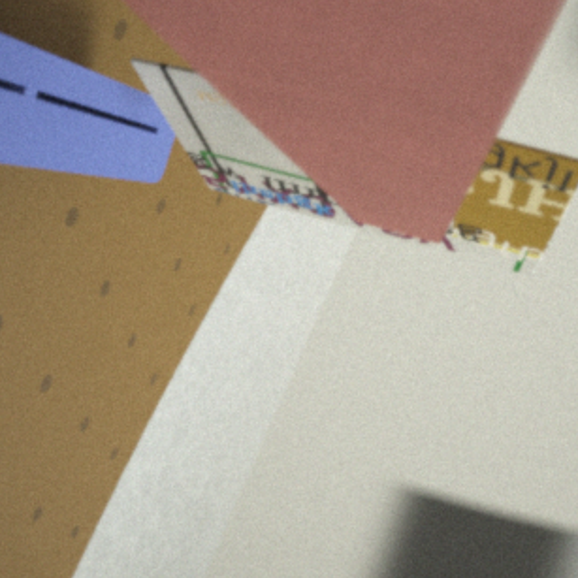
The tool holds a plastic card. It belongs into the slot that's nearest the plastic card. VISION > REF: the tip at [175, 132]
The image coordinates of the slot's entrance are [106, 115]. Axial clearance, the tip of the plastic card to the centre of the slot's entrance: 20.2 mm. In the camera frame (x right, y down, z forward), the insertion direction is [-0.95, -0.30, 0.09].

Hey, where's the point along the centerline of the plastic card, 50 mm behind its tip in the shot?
[383, 185]

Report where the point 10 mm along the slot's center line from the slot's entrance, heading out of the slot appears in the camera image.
[138, 126]

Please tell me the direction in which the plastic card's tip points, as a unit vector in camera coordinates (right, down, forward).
[-0.96, -0.25, 0.15]

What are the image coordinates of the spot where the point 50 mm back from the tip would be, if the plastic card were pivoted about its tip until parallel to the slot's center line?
[382, 198]

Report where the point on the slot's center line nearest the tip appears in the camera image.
[174, 137]

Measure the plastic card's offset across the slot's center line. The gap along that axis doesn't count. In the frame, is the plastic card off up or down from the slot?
up

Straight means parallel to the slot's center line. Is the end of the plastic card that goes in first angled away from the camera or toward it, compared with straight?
away

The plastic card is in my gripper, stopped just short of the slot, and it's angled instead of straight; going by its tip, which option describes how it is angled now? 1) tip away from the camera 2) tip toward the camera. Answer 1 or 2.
1

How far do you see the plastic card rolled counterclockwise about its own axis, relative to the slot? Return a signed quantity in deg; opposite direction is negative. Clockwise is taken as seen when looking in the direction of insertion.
-24

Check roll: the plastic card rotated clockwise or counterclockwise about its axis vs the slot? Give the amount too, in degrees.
clockwise, 24 degrees

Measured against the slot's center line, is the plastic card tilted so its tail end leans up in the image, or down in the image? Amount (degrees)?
up, 3 degrees

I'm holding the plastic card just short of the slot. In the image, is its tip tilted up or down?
Down

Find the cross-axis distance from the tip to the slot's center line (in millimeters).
1.1 mm
